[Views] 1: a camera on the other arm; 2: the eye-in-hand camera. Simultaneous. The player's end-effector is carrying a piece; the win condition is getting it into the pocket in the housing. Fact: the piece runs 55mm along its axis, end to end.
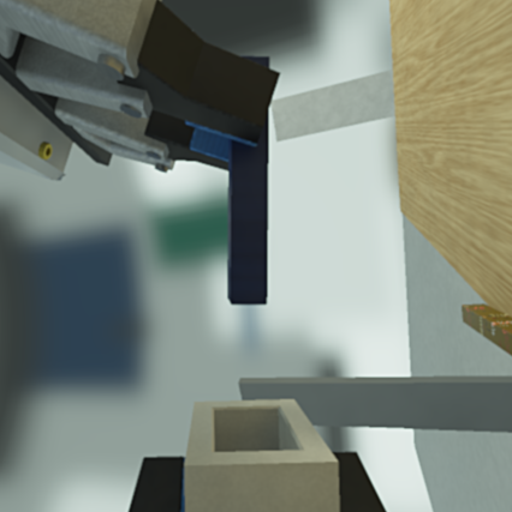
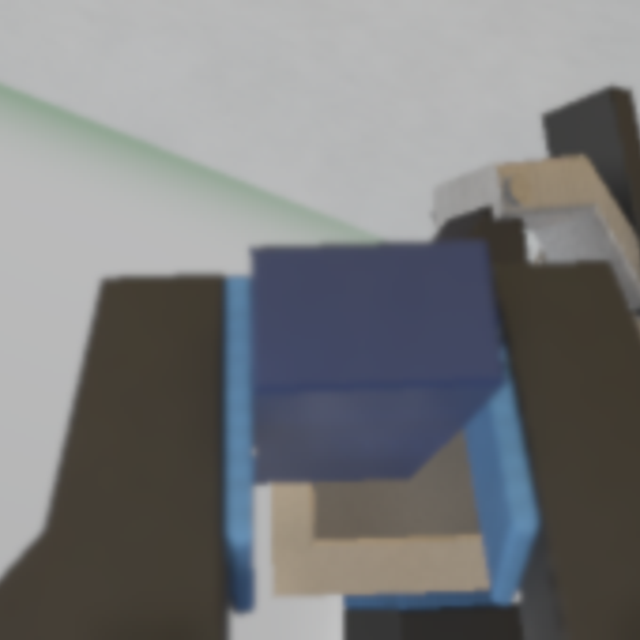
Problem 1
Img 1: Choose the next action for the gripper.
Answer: Tilt the piece's rear end 2° away from the camera, pivoting on its leading end. Move the piece 0.0095 m towards the camera. Then guide it straight in.
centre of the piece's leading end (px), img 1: (245, 301)
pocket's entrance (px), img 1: (251, 425)
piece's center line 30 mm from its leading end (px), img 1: (246, 178)
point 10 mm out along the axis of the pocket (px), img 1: (249, 378)
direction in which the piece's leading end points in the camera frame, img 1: [-0.01, 1.00, 0.01]
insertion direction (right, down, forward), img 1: [0.02, 1.00, -0.04]
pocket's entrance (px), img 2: (408, 455)
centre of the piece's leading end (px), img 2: (329, 433)
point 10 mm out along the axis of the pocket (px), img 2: (413, 447)
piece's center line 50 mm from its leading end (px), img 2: (367, 329)
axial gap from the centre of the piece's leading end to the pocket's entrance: 0.0259 m
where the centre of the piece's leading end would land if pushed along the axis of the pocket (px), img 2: (328, 455)
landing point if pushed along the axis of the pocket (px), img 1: (248, 409)
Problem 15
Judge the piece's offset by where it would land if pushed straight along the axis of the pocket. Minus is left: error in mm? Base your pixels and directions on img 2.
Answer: -9.5 mm
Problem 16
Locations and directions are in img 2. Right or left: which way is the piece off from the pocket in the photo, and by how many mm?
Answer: Left, 9.5 mm
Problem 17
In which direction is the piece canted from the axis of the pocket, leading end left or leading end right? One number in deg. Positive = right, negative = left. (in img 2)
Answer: -3
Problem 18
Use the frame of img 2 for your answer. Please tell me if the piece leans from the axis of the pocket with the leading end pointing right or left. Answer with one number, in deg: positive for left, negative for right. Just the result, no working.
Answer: 3
